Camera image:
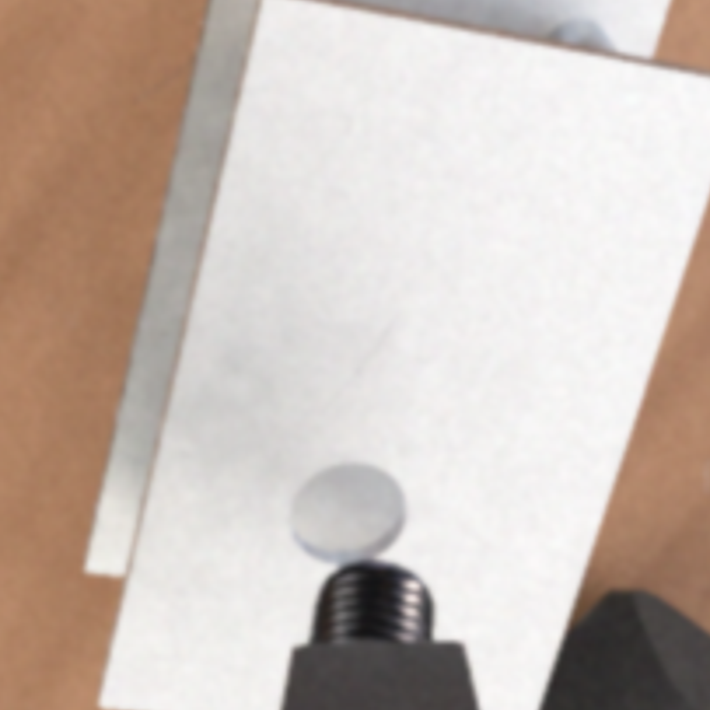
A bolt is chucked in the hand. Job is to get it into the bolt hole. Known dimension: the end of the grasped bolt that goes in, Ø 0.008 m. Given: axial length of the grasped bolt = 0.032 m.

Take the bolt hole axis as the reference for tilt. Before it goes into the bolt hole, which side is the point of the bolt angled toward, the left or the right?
It's angled toward the right.

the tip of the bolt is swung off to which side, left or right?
right
